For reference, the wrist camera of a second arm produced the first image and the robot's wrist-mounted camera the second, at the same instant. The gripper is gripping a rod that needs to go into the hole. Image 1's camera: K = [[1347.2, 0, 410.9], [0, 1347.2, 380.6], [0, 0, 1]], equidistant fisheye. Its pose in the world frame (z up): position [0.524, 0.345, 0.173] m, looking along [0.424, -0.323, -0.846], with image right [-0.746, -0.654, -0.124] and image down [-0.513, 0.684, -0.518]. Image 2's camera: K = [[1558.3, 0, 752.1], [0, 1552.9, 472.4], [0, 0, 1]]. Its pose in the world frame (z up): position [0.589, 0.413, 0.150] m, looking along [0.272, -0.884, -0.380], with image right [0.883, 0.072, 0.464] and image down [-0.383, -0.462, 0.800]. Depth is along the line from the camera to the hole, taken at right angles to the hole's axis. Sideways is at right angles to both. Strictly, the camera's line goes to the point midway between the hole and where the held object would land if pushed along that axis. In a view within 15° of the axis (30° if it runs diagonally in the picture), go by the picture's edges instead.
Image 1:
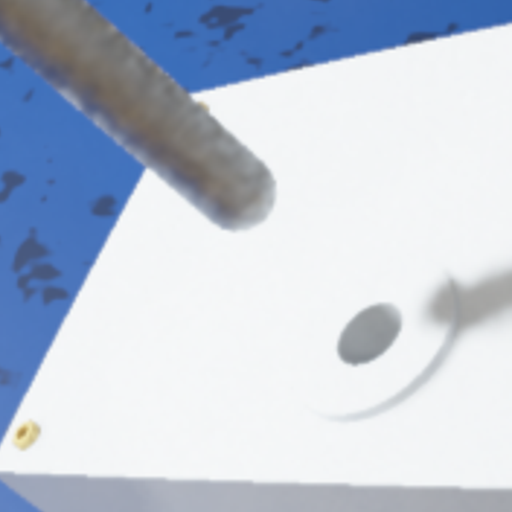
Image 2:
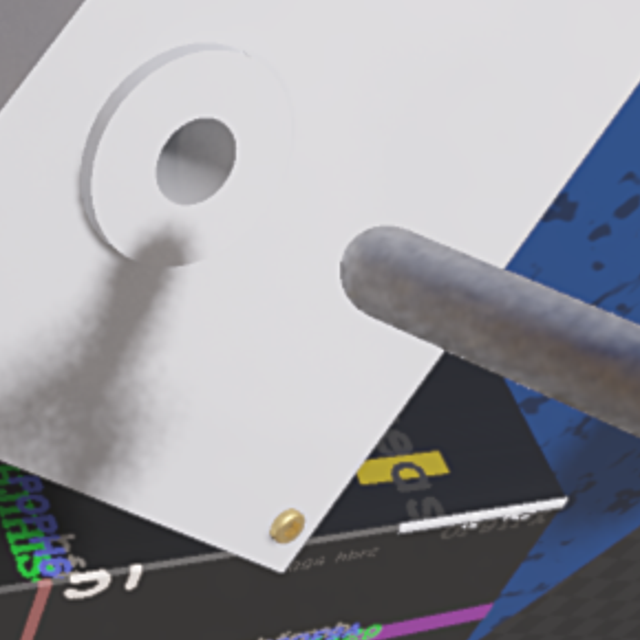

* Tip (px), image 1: (263, 215)
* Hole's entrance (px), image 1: (369, 333)
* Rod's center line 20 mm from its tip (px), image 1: (125, 93)
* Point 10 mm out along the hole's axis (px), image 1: (320, 279)
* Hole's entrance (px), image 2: (197, 162)
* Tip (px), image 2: (353, 258)
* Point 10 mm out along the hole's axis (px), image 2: (268, 209)
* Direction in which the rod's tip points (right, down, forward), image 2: [-0.85, -0.38, 0.38]
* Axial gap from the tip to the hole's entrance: 20.2 mm
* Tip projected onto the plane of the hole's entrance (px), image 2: (205, 159)
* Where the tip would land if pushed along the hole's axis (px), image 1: (366, 329)

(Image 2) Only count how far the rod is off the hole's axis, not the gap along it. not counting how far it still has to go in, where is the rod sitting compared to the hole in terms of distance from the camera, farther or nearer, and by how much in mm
farther, 0.7 mm

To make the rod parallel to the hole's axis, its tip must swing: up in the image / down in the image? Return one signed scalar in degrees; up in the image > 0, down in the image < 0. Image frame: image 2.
8

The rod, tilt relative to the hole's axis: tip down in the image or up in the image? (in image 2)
Down

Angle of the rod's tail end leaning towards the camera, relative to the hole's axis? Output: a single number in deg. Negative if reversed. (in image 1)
-6

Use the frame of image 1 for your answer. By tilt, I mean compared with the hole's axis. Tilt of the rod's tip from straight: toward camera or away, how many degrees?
Toward, 6°
